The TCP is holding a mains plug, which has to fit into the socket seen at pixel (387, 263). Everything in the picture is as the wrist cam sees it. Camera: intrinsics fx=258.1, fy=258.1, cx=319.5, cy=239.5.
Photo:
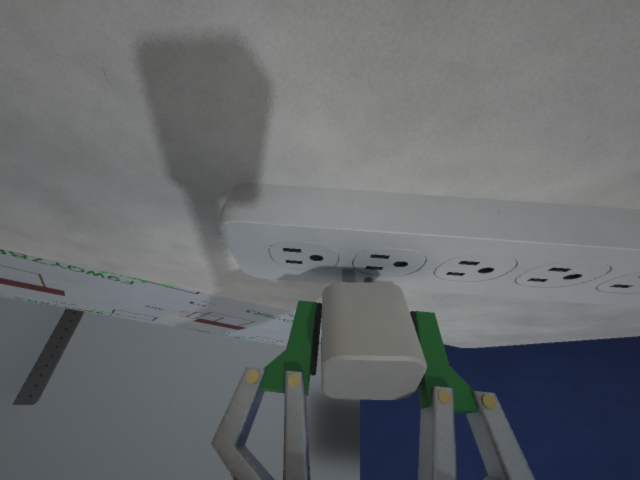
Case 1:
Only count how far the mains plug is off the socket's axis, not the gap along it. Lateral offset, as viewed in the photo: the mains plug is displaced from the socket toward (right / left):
Left

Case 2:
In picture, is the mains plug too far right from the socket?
No

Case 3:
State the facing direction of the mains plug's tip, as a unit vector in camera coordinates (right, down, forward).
[0.01, -0.59, 0.81]

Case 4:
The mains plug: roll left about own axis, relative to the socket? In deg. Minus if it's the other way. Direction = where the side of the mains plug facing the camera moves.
1

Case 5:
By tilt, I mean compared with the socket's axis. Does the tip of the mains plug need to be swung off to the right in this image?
Yes.

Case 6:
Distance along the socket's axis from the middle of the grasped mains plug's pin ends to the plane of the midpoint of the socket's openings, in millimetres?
3 mm

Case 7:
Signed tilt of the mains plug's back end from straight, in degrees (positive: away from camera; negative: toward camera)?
-23°

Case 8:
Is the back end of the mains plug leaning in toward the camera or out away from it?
toward

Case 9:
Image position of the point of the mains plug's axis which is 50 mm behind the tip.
[371, 378]

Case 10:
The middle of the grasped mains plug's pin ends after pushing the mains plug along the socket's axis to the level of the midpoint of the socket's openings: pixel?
[356, 274]

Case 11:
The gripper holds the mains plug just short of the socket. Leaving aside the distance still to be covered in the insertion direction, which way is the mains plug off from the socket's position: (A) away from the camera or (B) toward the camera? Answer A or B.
A

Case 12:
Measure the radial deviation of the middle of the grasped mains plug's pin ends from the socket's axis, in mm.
20 mm
